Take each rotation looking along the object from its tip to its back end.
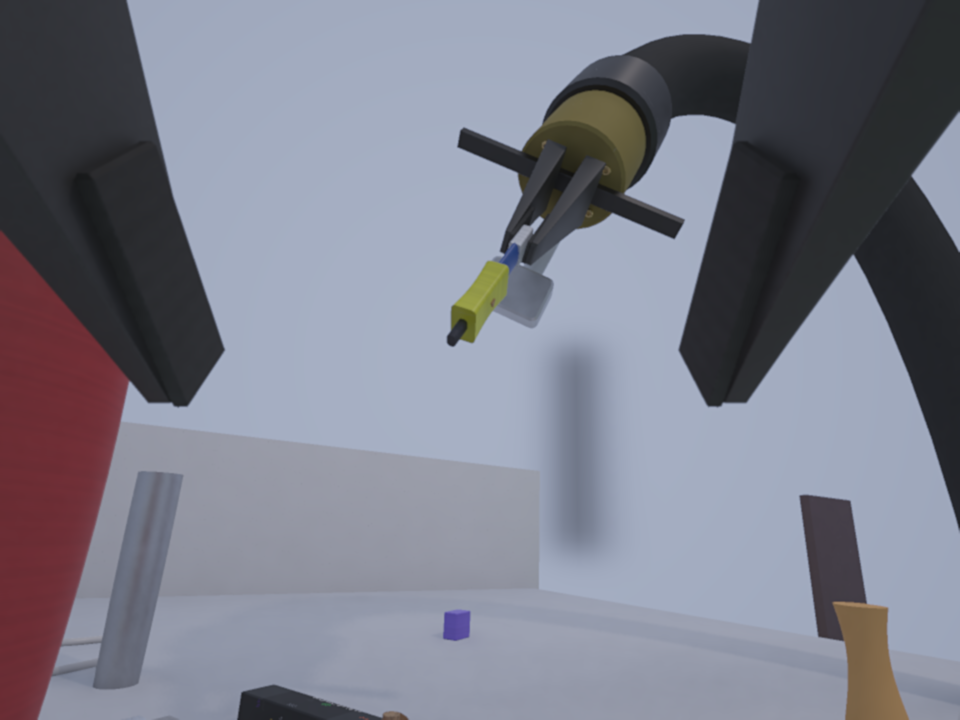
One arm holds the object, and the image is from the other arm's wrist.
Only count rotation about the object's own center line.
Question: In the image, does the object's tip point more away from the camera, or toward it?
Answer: Toward
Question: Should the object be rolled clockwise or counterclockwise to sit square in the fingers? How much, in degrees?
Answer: Clockwise, 10°
